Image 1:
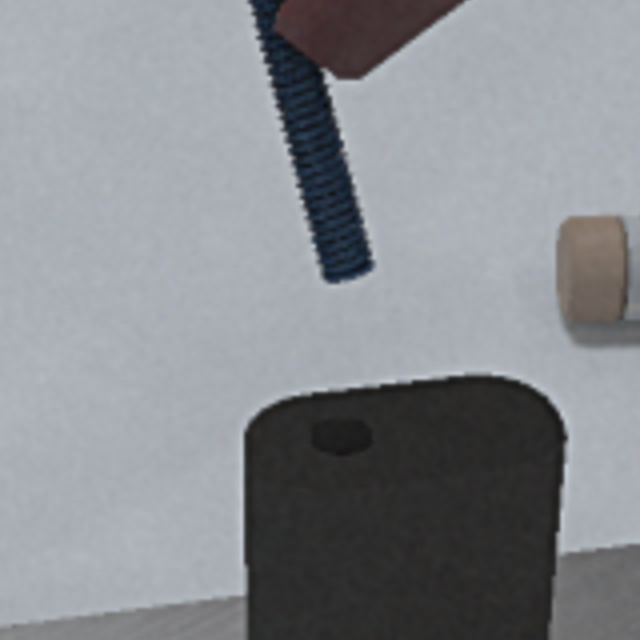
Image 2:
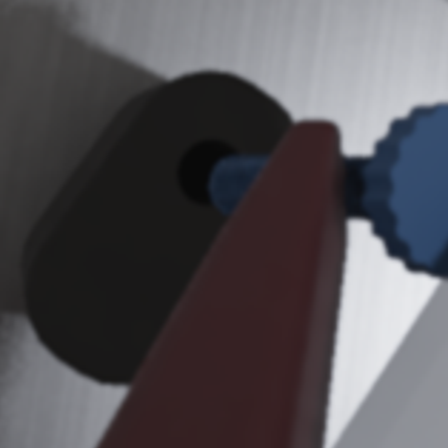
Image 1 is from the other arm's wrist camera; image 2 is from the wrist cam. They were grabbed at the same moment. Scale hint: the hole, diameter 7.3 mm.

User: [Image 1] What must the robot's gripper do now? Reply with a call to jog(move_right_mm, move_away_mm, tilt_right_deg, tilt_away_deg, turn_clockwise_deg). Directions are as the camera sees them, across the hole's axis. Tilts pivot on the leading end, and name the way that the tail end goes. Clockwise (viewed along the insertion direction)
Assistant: jog(-0.5, -0.9, 16, -14, 0)
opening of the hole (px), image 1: (341, 436)
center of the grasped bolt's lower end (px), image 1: (348, 273)
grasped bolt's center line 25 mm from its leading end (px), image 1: (286, 35)
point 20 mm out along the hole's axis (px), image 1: (344, 275)
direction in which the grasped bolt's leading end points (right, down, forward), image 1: [0.26, 0.84, 0.47]
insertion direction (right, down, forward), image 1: [0.00, 0.73, 0.69]
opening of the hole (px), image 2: (210, 172)
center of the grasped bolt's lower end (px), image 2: (235, 185)
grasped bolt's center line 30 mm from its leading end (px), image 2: (401, 188)
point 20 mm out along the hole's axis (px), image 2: (233, 175)
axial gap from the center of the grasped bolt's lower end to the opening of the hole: 20 mm
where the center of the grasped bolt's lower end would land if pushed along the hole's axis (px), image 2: (213, 181)
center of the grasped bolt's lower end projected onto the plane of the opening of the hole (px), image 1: (346, 431)
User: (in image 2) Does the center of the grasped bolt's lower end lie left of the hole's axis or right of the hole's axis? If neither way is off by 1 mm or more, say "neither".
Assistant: neither
